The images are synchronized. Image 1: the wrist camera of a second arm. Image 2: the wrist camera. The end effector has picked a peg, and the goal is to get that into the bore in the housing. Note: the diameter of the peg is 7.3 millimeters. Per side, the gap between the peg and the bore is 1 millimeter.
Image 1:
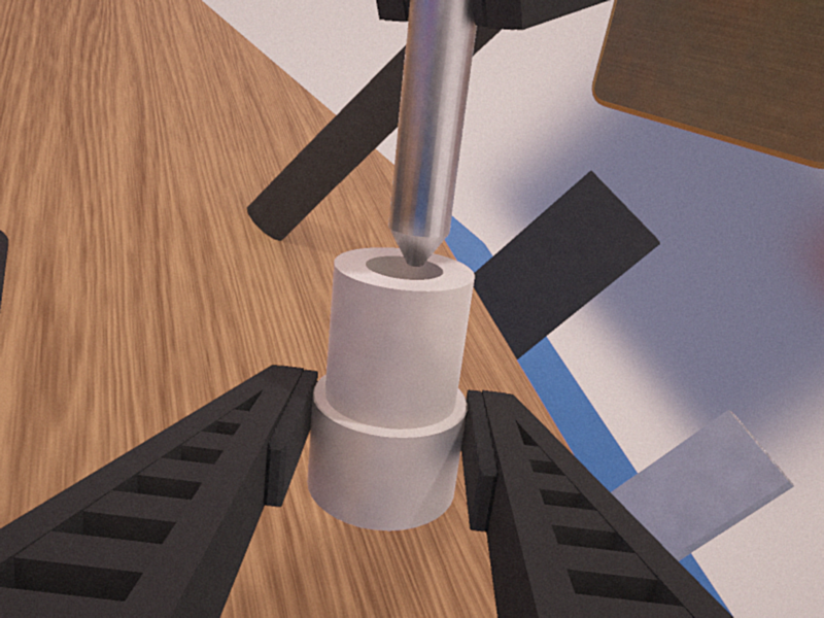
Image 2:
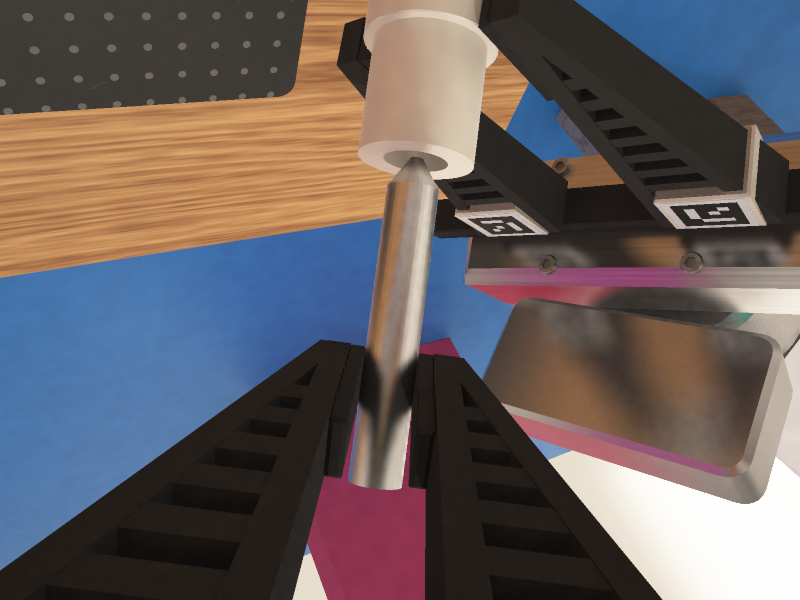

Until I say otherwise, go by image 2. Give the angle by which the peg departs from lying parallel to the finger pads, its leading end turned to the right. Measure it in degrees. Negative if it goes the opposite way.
0.0
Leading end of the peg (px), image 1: (414, 264)
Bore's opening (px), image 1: (404, 267)
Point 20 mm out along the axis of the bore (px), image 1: (423, 92)
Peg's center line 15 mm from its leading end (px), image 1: (429, 137)
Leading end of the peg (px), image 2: (416, 159)
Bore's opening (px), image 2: (415, 161)
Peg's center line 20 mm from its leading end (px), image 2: (398, 299)
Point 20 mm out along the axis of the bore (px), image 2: (397, 299)
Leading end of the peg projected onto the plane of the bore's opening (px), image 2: (417, 157)
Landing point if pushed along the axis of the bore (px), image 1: (414, 265)
